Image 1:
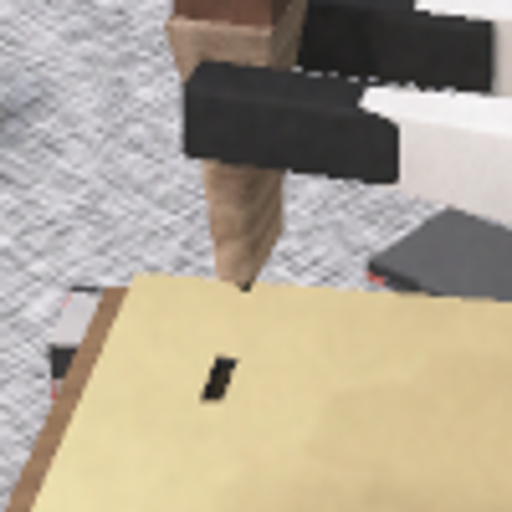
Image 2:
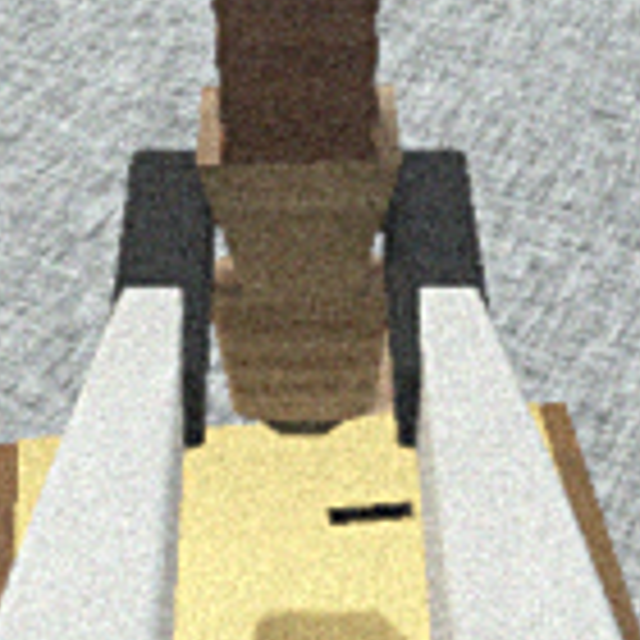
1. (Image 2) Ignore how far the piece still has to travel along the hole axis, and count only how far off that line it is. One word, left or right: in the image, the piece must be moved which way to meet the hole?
right

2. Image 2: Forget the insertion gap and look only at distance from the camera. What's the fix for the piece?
Move it away from the camera.

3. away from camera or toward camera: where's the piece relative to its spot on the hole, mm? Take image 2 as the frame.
toward camera, 10 mm
